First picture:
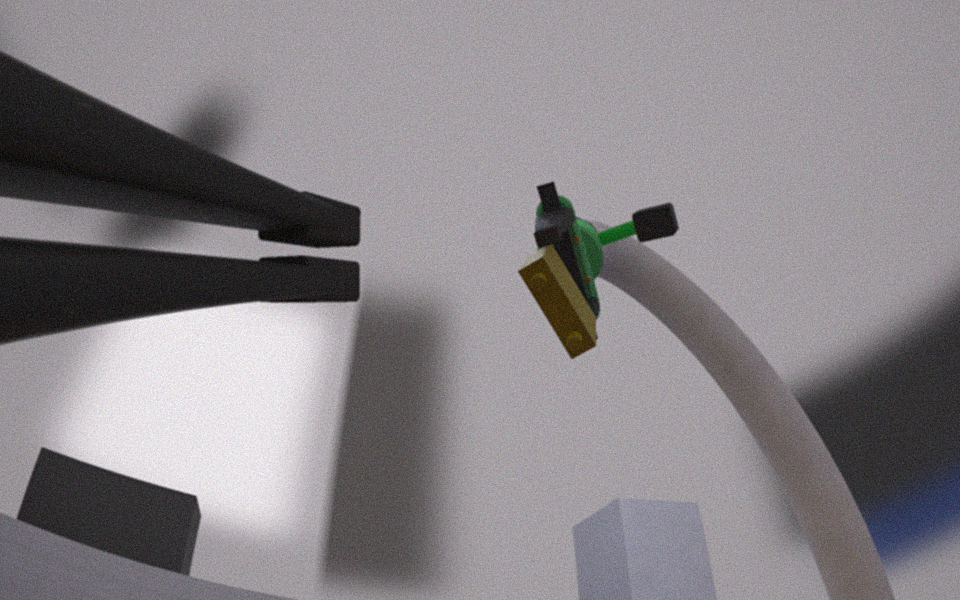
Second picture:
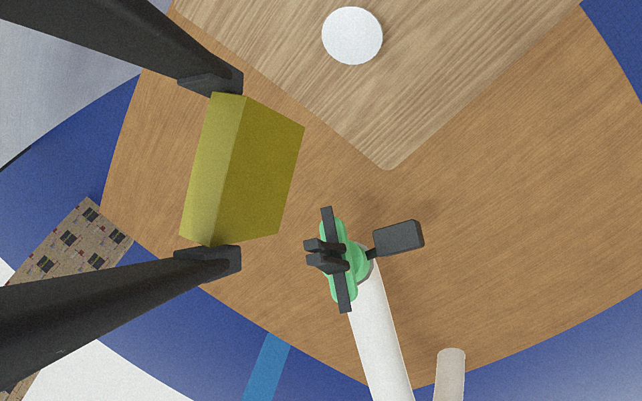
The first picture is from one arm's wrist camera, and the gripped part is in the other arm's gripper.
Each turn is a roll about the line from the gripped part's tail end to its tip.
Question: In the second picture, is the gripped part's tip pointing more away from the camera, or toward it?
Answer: Away
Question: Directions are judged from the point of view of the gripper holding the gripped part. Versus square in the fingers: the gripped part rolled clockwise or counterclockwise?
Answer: Clockwise
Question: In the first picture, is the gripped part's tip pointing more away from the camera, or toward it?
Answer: Toward
